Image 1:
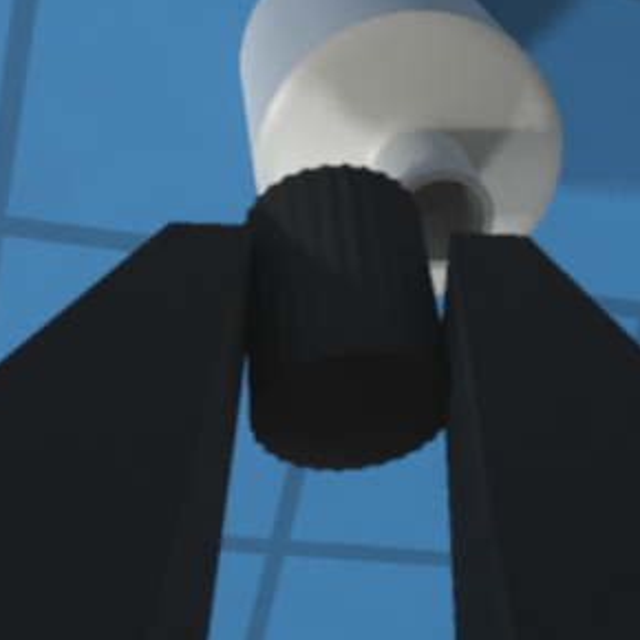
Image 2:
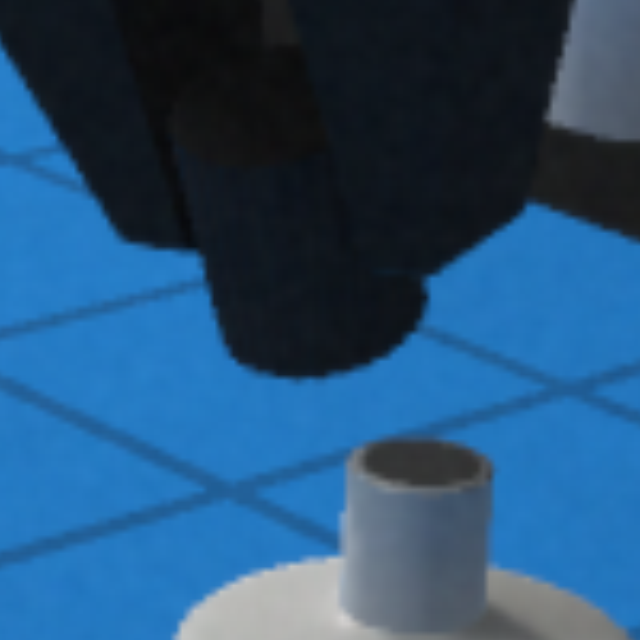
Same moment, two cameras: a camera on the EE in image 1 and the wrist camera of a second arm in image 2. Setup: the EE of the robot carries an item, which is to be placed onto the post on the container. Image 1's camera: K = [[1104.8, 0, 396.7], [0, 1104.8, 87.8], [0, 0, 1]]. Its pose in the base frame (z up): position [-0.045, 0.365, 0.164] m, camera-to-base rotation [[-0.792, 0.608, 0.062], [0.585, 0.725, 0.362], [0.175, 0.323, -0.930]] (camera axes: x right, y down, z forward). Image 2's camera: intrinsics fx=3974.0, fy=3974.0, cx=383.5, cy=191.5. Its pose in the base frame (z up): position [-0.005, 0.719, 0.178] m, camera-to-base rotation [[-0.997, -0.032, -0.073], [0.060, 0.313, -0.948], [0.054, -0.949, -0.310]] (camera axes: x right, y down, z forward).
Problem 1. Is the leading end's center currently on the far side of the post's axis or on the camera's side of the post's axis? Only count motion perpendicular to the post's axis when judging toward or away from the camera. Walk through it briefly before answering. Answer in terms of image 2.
Image 2: leading end at (324, 314), post at (420, 463)
Image 1: leading end at (332, 227), post at (441, 221)
Let g be the gap along the axis, d the offset away from image 2's camera, and s the offset to the right in image 2
s ≈ -8.6 mm
In image 2 it looks 11.8 mm out along the axis: 0.93 g + 0.37 d + 0.01 s = 11.8
In image 1 it looks -4.2 mm out along the axis: 0.48 g - 0.87 d - 0.12 s = -4.2
Solving: g = 8.5 mm, d = 10.7 mm
Final answer: Far side

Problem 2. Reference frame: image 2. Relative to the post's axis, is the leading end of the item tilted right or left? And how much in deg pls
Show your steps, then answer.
Leading end at (324, 314)
20 mm back along its center line: (278, 116)
If it were straight, that would be at (336, 82)
The difference has a component of 54.9 px left
At about 12.44 px/mm, that's 54.9 / 12.44 = 4.4 mm
Its rear end leans asin(4.4 / 20) = 13° that way, so its leading end points right
Final answer: 13° right

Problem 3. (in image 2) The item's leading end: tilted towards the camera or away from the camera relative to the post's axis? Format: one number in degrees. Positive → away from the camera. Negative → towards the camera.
17

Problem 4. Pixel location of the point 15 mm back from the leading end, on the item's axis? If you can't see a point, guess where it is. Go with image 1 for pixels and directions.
(346, 353)

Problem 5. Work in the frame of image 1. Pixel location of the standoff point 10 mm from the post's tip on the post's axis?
(462, 264)

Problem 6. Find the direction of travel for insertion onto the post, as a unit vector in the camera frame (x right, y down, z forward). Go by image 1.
[-0.17, -0.32, 0.93]

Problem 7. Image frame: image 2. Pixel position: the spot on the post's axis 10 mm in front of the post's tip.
(427, 347)

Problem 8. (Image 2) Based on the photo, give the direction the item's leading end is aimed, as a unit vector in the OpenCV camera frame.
[0.18, 0.81, 0.56]

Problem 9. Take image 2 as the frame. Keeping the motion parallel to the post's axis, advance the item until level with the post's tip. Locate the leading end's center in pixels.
(319, 409)

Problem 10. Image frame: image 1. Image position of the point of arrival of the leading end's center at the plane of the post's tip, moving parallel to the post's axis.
(322, 192)
